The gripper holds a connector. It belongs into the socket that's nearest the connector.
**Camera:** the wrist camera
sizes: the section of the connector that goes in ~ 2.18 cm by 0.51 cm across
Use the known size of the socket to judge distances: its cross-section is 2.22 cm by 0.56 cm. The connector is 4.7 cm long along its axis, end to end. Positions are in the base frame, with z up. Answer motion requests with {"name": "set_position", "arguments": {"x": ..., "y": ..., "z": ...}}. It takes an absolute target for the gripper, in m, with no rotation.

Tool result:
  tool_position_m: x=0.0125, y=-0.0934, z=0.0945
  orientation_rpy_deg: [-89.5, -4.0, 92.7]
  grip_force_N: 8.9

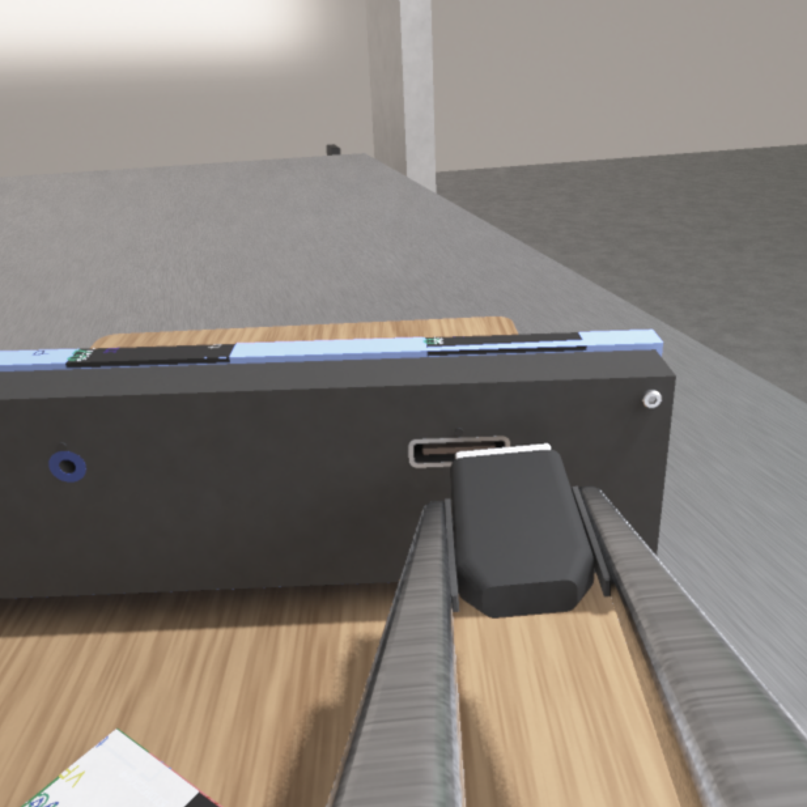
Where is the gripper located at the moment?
x=0.0125, y=-0.0934, z=0.0945
